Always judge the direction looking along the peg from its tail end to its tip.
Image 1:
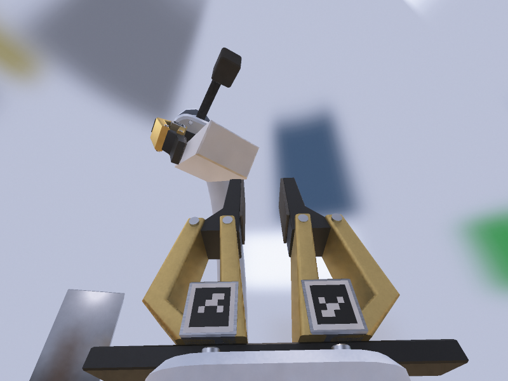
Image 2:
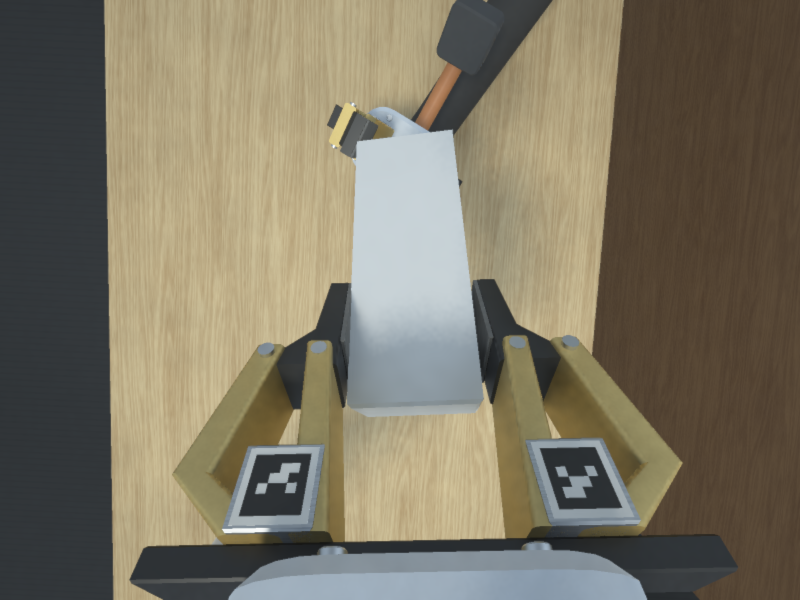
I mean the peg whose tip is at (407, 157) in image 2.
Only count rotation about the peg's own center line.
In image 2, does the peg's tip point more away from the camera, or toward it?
away
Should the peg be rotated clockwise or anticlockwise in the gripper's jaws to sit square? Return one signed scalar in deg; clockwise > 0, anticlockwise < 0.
6.6
